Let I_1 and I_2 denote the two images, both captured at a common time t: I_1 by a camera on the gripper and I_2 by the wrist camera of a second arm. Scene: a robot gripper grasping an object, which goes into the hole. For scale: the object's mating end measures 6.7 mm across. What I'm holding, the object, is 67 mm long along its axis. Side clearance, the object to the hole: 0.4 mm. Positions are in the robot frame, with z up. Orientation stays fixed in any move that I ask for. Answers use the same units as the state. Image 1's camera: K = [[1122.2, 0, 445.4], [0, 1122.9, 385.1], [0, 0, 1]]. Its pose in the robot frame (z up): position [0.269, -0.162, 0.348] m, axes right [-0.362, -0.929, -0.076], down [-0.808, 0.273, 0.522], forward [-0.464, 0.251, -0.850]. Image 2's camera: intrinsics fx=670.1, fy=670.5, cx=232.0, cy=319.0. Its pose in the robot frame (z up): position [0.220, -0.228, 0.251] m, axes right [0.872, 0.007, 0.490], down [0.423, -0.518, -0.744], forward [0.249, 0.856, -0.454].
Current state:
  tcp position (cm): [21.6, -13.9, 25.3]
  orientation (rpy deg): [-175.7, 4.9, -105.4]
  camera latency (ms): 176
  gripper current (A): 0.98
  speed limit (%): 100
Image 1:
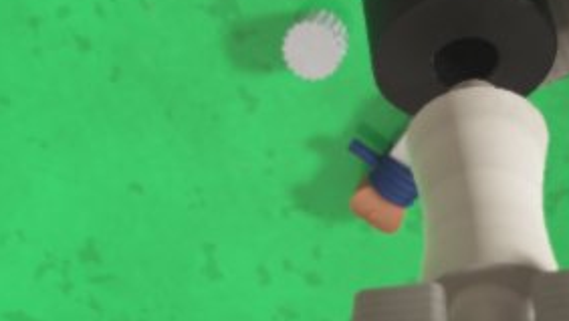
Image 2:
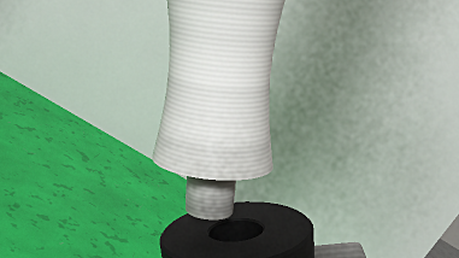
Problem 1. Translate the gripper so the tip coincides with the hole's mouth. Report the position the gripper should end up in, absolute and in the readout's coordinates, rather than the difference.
[22.0, -14.0, 25.3]
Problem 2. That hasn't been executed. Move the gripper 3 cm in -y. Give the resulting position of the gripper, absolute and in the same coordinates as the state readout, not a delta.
[21.6, -16.9, 25.3]
